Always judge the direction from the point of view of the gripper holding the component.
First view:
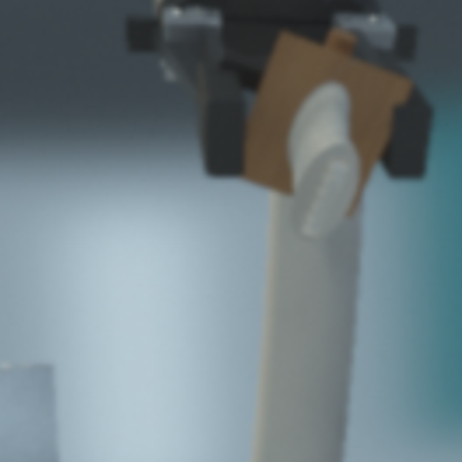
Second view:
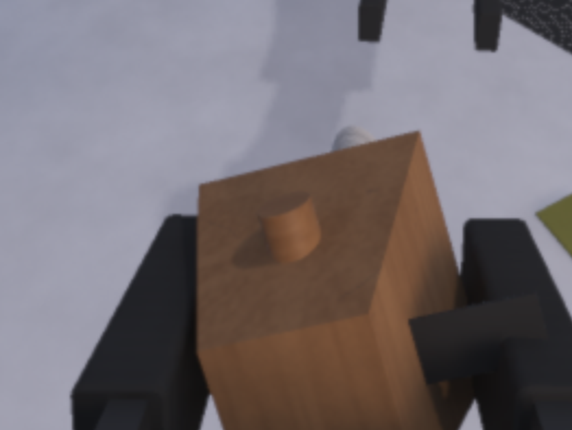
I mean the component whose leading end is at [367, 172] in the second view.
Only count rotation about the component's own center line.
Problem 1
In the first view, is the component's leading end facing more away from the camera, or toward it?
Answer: Toward
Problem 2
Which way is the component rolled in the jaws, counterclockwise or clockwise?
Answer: Counterclockwise
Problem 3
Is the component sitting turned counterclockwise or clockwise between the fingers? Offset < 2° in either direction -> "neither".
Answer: Counterclockwise
